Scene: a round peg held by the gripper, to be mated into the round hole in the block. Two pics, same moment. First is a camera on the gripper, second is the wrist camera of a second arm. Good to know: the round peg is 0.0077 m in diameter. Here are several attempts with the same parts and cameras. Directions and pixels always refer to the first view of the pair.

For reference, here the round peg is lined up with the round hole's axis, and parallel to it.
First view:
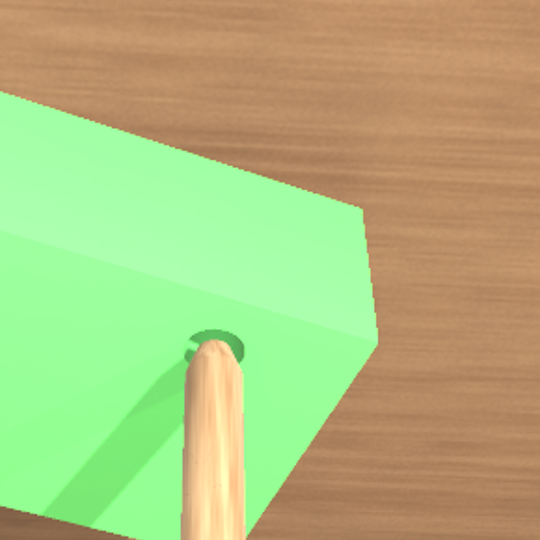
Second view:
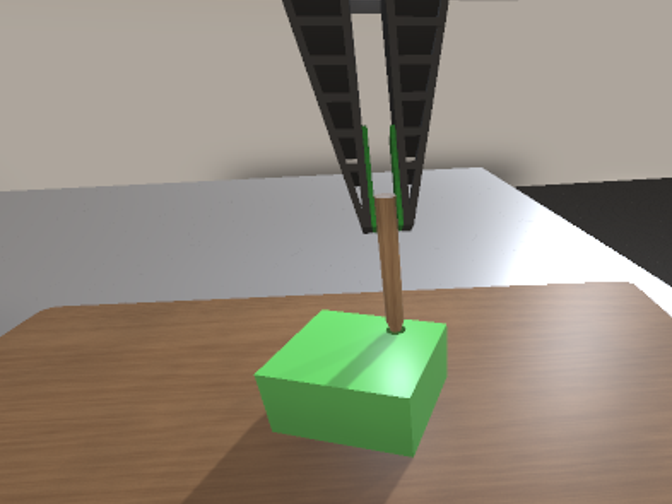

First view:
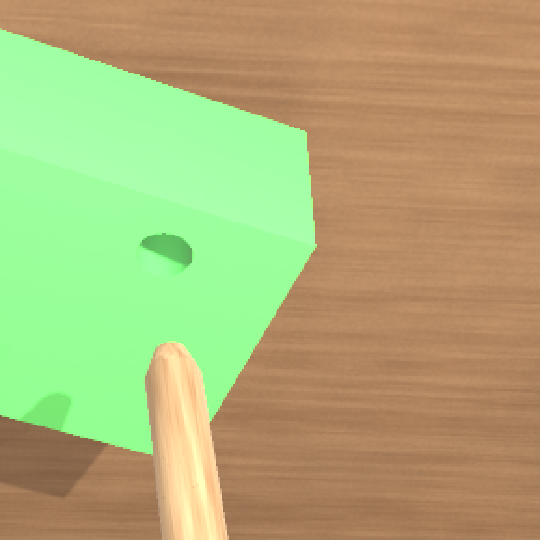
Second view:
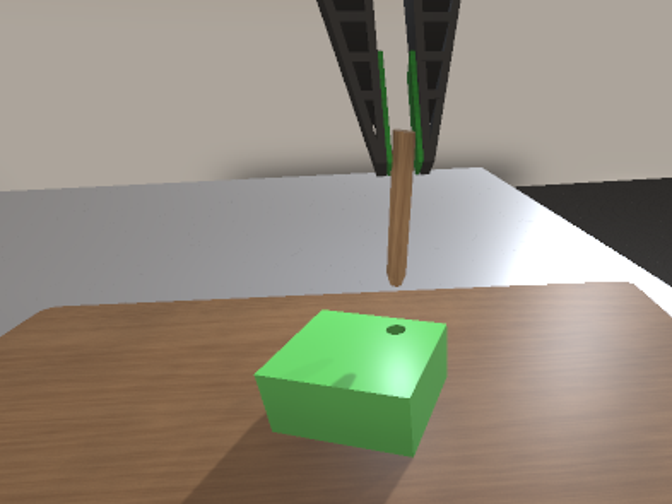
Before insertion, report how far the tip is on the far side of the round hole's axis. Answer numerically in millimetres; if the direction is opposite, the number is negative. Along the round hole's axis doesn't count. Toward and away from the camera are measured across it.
-0.4

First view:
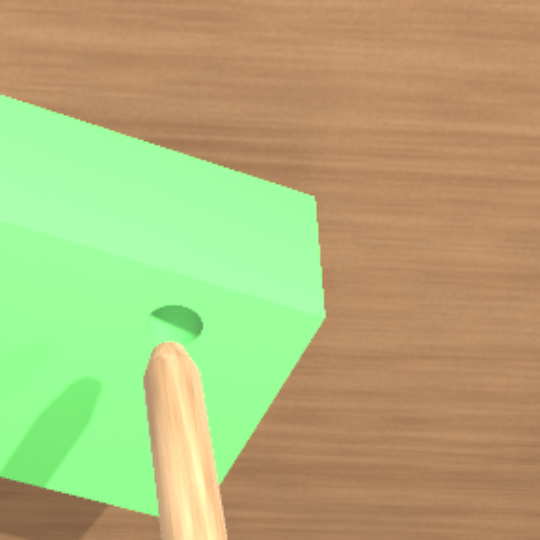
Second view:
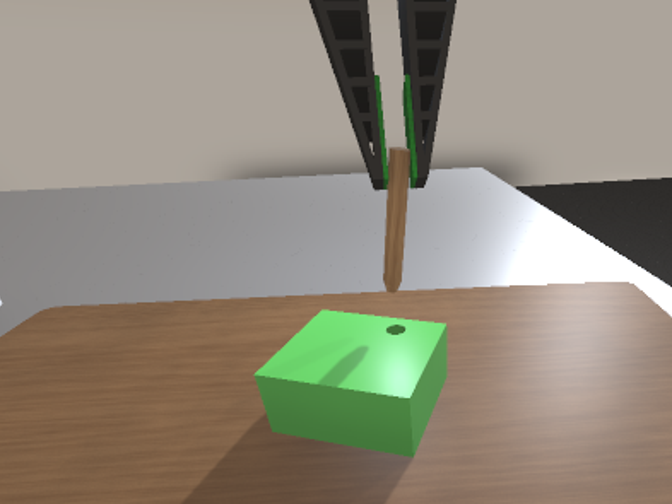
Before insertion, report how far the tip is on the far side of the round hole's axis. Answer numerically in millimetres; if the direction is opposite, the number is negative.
-8.6
